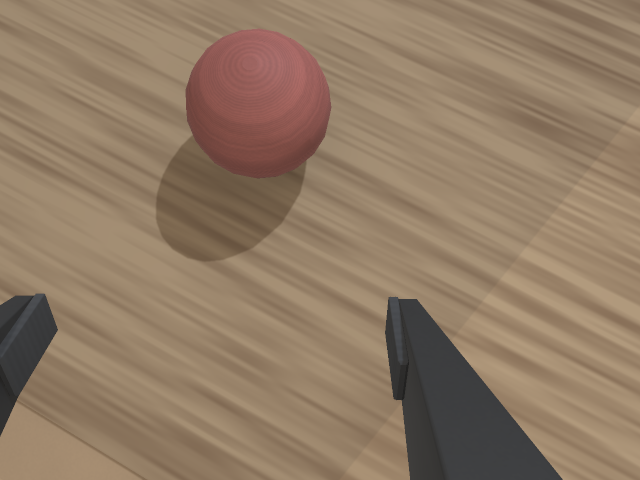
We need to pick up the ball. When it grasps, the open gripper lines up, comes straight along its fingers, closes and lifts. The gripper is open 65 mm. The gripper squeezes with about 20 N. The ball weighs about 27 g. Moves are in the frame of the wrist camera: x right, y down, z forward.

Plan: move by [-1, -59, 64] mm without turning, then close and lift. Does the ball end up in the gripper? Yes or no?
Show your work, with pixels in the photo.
Open fingertips: [151, 97] and [358, 98]
Their height above the table: 19 mm
Way in: clear.
The fingers overlap it by 27 mm from their tips.
Width at the pads: 43 mm
Once gripped, the pads press on it head-on.
Weight: about 27 g
Center of mass: [259, 106]
The pads can hold that.
Answer: Yes

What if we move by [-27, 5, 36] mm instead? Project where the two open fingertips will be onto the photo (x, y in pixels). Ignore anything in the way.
[18, 311] and [266, 314]

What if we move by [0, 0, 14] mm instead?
[84, 302] and [378, 305]

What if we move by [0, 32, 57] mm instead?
[146, 392] and [363, 394]
